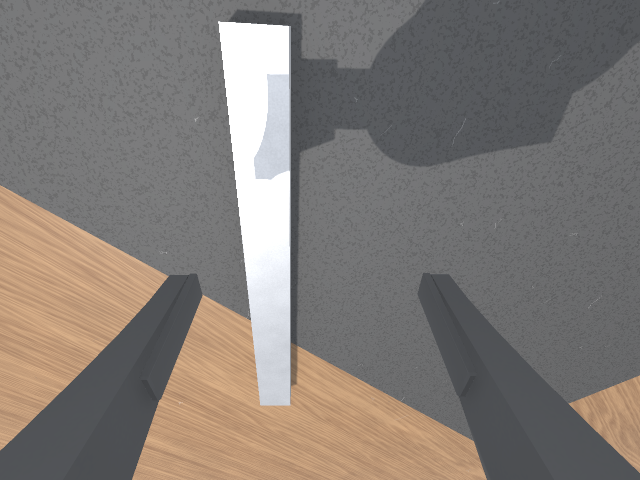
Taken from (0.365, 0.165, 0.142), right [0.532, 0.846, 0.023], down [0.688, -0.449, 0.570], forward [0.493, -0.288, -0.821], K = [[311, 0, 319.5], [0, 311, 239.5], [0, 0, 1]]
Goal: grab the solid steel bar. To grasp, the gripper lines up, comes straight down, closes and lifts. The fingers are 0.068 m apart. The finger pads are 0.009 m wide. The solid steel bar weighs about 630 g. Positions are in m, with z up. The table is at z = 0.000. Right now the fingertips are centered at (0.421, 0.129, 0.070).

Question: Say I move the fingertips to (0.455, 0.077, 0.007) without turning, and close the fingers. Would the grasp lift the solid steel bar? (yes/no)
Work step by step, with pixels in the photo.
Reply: Open fingertips: (209, 280) and (327, 280)
Their height above the table: 0.007 m
Way in: clear.
The fingers overlap it by 0.007 m from their tips.
Width at the pads: 0.023 m
Once gripped, the pads press on it head-on.
Weight: about 630 g
Center of mass: (270, 283), 0.002 m horizontally from the middle of where it's gripped
The pads can hold that.
Answer: yes

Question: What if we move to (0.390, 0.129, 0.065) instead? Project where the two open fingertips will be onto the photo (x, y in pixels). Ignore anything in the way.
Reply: (125, 201) and (373, 202)

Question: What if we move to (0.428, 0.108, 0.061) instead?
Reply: (179, 300) and (366, 299)

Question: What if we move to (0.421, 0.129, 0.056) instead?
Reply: (212, 254) and (407, 254)

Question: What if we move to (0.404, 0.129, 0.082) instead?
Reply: (138, 273) and (407, 273)

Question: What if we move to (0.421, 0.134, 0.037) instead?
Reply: (234, 220) and (407, 220)

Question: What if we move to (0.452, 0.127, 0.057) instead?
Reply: (263, 311) and (435, 310)

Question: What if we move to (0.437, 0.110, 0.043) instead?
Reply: (214, 280) and (374, 279)
